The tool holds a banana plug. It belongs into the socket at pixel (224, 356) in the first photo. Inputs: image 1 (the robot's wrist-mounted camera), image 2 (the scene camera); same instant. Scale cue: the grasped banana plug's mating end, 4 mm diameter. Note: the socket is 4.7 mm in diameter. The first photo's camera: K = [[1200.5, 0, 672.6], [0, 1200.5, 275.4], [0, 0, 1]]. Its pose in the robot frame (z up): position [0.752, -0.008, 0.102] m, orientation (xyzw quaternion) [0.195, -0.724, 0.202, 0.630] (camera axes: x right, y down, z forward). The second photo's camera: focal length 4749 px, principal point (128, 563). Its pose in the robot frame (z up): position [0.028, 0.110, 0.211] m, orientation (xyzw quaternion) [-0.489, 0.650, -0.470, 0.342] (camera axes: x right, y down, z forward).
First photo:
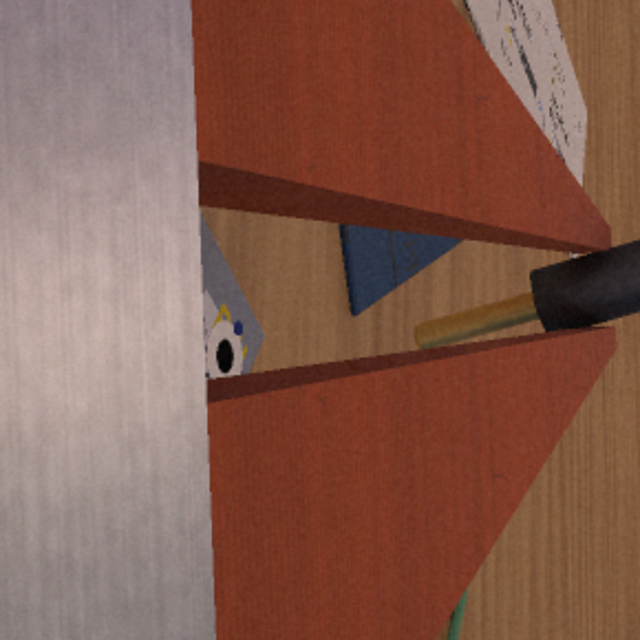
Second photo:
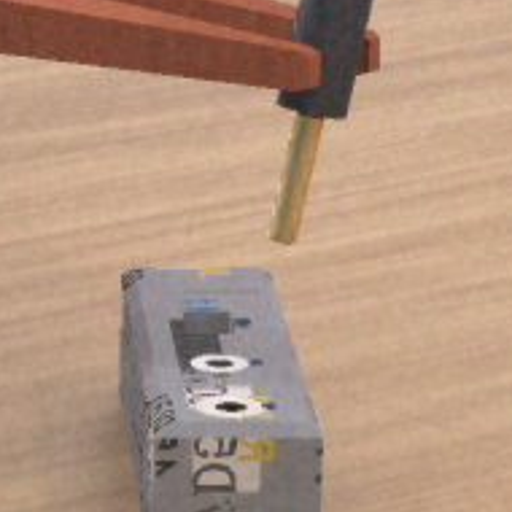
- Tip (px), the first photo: (417, 338)
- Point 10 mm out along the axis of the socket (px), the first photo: (295, 353)
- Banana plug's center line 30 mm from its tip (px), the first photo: (624, 280)
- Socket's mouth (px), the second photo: (231, 407)
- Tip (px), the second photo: (281, 242)
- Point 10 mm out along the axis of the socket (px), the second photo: (232, 337)
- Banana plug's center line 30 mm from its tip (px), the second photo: (330, 23)
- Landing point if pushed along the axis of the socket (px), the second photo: (276, 416)
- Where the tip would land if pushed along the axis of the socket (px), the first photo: (250, 346)

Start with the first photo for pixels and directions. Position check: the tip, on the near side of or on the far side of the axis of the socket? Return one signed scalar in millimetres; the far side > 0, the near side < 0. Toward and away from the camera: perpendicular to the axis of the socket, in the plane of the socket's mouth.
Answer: 7.2

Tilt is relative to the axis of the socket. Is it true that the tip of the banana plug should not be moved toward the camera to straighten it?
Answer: Yes

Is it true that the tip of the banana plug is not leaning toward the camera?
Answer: No

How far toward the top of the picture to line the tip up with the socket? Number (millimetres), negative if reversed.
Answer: -1.2

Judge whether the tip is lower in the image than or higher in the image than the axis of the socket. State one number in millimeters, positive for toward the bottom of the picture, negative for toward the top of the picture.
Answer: -1.2

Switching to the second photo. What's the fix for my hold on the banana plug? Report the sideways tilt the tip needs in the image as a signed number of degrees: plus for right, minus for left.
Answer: 11°

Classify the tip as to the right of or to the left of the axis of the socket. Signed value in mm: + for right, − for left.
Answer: 6.3

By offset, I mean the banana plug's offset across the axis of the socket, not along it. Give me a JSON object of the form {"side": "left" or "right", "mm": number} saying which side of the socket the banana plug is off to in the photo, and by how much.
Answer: {"side": "right", "mm": 6.3}
